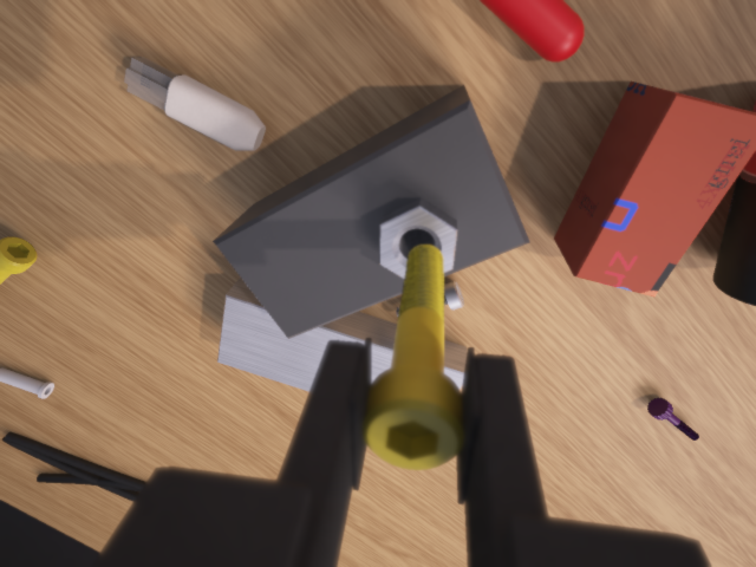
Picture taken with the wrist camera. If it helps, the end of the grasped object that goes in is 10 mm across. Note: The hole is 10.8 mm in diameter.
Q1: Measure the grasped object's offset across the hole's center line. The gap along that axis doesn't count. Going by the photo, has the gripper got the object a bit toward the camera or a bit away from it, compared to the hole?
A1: A bit toward the camera, 1.6 mm.

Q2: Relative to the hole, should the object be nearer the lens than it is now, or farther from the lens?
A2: Farther

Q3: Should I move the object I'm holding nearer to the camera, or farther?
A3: I should move it farther.

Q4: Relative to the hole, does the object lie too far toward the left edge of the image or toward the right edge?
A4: It lies too far toward the right edge.

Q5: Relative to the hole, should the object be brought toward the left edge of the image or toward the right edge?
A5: It should be brought toward the left edge.
